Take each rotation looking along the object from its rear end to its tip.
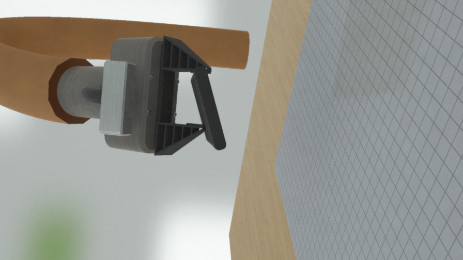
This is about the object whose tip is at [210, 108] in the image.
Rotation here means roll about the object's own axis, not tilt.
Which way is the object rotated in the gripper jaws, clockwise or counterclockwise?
Clockwise
